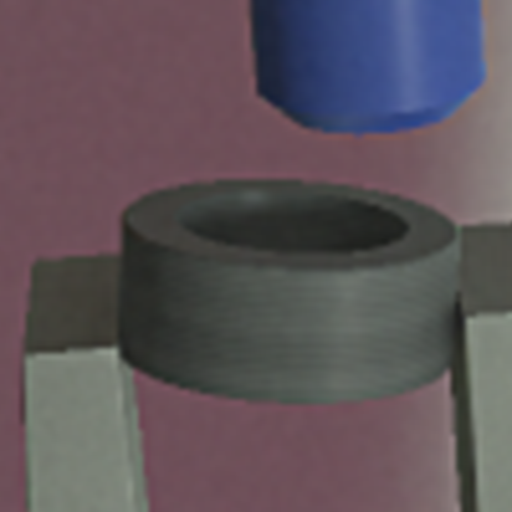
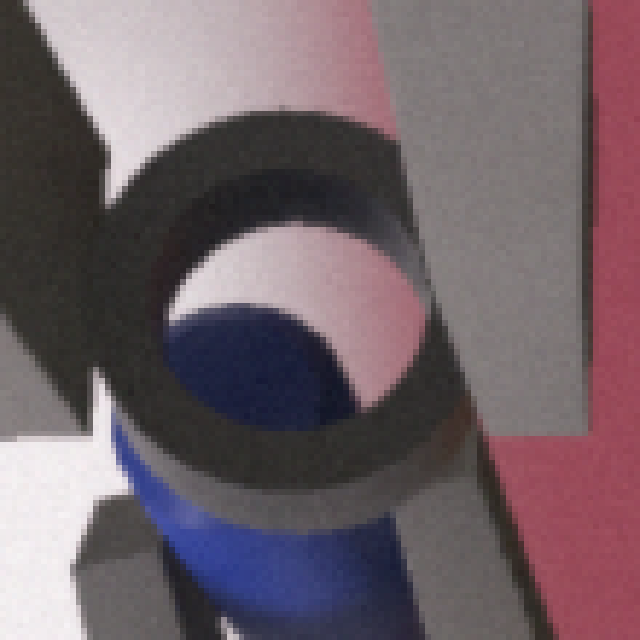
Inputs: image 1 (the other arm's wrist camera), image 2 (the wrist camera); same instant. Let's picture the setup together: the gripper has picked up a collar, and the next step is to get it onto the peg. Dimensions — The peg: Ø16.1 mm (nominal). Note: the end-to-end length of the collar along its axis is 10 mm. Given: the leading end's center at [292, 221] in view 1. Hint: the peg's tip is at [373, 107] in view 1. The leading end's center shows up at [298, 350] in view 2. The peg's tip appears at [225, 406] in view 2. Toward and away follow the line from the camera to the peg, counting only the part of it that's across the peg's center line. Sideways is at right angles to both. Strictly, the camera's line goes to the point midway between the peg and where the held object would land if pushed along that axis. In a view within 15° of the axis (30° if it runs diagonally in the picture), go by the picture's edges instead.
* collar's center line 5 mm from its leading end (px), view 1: [289, 288]
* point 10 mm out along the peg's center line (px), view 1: [383, 240]
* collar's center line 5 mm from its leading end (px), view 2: [293, 324]
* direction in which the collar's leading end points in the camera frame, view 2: [-0.11, 0.18, 0.98]
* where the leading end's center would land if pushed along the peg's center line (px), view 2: [322, 397]
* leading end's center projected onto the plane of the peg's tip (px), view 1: [283, 112]
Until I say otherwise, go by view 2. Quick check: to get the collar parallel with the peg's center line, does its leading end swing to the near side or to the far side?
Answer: near side
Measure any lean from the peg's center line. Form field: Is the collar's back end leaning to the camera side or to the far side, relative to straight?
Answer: The back end leans 7° to the camera side.
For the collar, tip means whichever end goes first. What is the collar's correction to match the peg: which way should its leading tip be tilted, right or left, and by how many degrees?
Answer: Right, 5 degrees
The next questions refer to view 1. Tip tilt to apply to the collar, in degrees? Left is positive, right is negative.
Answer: +7°
